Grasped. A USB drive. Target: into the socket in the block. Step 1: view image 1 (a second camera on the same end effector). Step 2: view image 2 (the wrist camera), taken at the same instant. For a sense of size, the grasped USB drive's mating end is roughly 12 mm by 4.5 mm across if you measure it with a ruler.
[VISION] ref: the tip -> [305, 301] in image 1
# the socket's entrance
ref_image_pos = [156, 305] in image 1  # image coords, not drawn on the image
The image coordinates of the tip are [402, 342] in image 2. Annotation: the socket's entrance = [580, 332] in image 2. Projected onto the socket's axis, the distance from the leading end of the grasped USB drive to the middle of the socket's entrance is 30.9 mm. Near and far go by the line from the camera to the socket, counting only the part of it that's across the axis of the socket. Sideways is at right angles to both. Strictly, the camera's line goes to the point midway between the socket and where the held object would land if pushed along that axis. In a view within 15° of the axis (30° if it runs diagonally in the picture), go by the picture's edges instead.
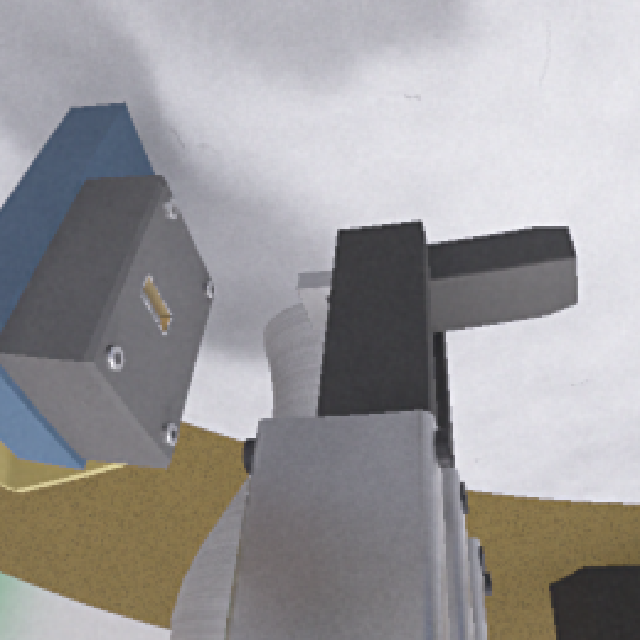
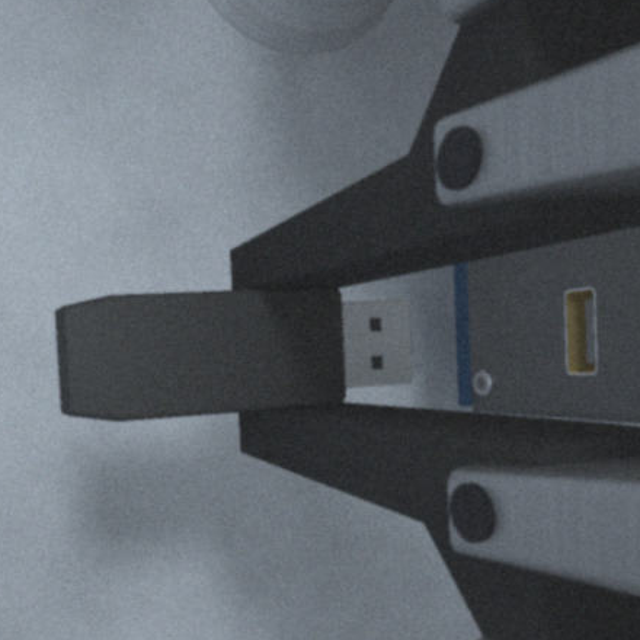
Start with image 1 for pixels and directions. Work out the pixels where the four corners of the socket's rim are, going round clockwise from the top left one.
[148, 275], [170, 315], [165, 334], [141, 293]
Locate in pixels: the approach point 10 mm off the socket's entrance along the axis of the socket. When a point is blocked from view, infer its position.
[202, 305]
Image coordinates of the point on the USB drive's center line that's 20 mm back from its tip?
[411, 291]
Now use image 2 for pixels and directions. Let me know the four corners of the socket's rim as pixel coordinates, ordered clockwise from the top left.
[566, 292], [593, 288], [595, 373], [568, 373]
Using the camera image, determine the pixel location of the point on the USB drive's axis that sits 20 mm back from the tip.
[274, 349]
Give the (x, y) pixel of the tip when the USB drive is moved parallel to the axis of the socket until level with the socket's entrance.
[581, 331]
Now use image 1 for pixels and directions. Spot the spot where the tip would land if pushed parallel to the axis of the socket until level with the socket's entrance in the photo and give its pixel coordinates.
[156, 305]
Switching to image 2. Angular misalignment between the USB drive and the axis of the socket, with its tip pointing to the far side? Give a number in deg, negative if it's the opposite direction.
0
